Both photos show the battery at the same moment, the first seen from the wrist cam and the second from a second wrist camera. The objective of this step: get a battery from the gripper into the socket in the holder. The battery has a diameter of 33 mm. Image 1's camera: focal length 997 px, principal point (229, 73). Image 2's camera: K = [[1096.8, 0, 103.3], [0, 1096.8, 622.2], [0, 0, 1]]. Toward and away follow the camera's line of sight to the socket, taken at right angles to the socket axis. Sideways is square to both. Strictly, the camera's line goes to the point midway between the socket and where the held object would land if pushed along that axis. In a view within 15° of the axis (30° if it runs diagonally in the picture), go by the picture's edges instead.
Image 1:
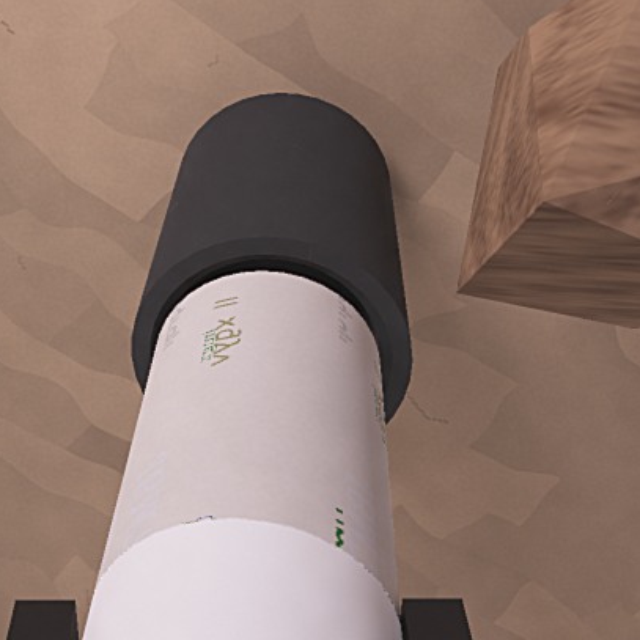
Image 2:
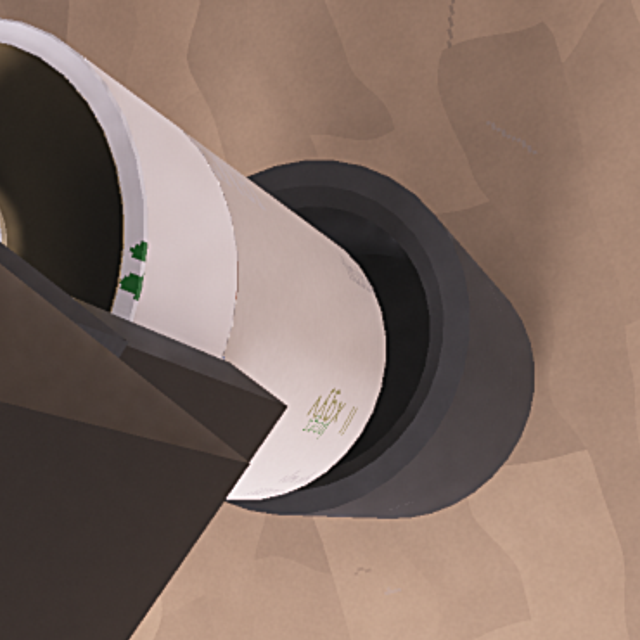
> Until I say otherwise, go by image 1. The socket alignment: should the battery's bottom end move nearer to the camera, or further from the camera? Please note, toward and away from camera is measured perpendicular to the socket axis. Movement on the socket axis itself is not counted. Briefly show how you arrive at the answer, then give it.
Image 1: tip at (267, 366), socket at (270, 358)
Image 2: tip at (251, 362), socket at (290, 340)
Let g be the gap along the axis, d the offset away from image 1's camera, and s the offset to the right in image 1
s ≈ -0.4 mm
In image 1 it looks 1.1 mm out along the axis: 0.61 g + 0.79 d = 1.1
In image 2 it looks 4.2 mm across the axis (down is positive): -0.97 d - 0.23 s = 4.2
Solving: g = 7.3 mm, d = -4.2 mm
Answer: Further

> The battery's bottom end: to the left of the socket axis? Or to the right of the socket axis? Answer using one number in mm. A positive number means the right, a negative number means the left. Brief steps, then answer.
Tip at (267, 366), socket at (270, 358)
Gap along the axis ≈ 7.2 mm
Pushed straight in, it lands at (269, 336)
Its miss has a component of 2.4 px to the left
Scale that way ≈ 6.49 px/mm
Offset = 2.4 / 6.49 = 0.4 mm
Answer: -0.4
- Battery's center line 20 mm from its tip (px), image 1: (258, 465)
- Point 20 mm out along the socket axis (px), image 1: (262, 451)
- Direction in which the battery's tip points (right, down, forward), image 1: [0.09, -0.37, 0.93]
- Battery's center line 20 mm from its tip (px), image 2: (181, 338)
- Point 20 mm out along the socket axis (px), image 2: (229, 313)
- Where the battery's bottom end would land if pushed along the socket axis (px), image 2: (271, 370)
